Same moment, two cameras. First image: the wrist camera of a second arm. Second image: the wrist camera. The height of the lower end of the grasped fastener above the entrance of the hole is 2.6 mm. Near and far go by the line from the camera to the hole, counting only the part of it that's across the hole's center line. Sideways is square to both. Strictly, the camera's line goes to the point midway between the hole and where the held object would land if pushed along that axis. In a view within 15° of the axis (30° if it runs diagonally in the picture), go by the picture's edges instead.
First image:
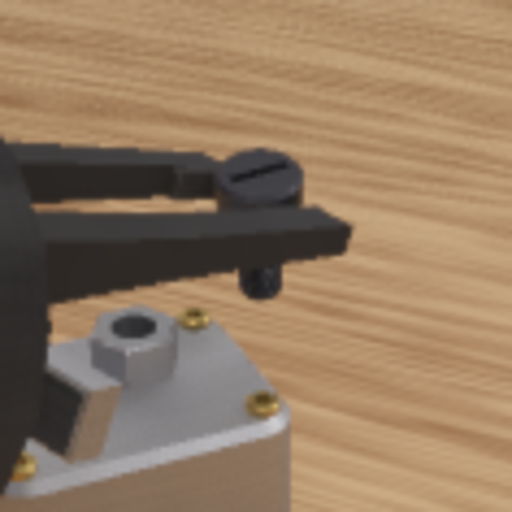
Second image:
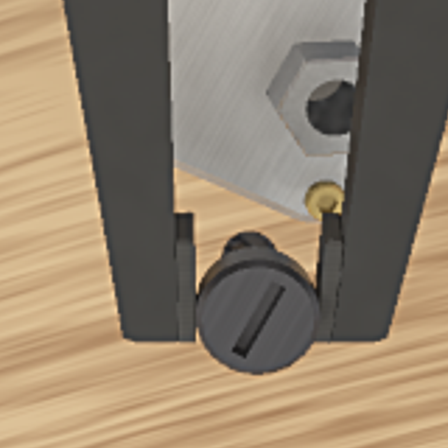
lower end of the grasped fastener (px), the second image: (249, 256)
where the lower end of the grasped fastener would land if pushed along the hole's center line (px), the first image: (260, 299)
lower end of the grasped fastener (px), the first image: (260, 287)
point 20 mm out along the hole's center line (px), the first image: (128, 225)
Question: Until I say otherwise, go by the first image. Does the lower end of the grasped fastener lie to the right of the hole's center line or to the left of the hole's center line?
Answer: right
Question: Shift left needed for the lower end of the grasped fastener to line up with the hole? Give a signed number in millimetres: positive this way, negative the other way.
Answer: +22.8
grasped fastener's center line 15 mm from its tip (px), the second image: (254, 290)
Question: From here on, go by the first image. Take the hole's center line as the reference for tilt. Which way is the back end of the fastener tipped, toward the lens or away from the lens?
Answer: Toward the lens
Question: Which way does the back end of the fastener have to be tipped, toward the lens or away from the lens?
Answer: Away from the lens
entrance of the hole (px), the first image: (133, 326)
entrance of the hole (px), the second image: (336, 108)
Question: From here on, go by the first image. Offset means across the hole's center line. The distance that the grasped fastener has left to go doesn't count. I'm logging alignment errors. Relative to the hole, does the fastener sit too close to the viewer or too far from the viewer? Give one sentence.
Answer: It sits too far from the viewer.
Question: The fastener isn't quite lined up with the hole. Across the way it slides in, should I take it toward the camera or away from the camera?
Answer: toward
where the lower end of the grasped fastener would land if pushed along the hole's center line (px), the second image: (246, 248)
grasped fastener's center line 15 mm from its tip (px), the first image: (259, 223)
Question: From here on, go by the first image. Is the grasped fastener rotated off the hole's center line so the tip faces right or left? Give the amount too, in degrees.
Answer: right, 1°
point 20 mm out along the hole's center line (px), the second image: (372, 165)
